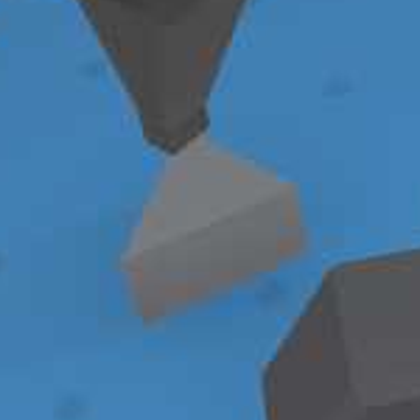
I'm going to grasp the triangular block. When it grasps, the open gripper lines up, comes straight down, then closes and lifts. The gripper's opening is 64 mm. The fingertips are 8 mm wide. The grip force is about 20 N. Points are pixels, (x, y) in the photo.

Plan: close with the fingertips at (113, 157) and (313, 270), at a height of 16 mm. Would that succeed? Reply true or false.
true
